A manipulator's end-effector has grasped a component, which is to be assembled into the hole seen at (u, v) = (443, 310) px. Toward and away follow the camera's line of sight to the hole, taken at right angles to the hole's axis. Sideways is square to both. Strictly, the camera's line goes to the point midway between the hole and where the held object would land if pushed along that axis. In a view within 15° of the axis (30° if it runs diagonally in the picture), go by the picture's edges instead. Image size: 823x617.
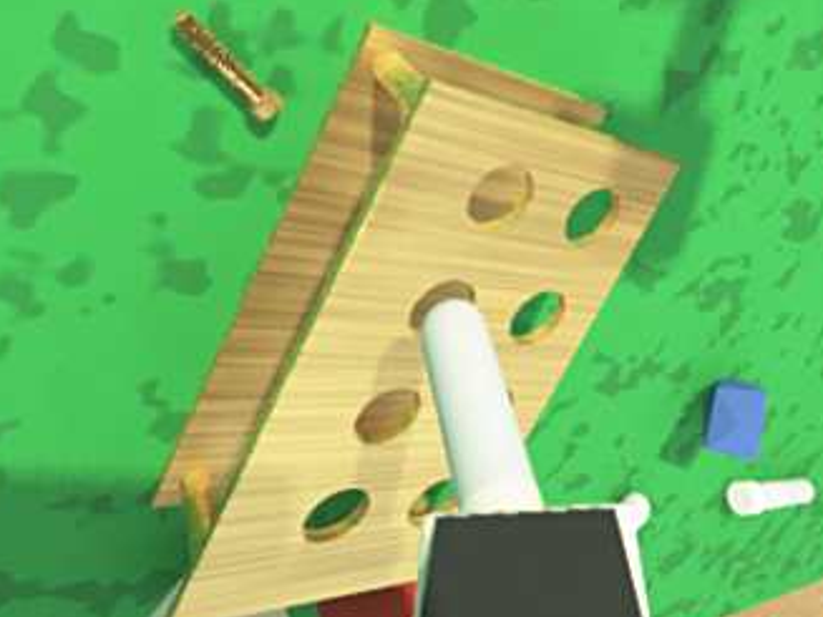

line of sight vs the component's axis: 54°
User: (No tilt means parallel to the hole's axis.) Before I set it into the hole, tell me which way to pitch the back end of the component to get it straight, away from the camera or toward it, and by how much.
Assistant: Toward the camera by 4°
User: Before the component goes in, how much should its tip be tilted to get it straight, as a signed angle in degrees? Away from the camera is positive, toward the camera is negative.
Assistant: +4°
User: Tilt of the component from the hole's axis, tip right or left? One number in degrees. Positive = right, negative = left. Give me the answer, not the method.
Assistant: 15
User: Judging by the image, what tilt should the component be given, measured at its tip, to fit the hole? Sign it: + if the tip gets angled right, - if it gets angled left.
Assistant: -15°
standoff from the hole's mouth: 11.9 mm
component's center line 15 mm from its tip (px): (475, 414)
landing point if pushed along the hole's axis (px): (411, 254)
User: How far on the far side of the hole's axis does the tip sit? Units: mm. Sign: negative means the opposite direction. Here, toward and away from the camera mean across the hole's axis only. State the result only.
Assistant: -13.9
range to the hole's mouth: 11.6 cm
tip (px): (446, 307)
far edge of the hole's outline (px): (456, 330)
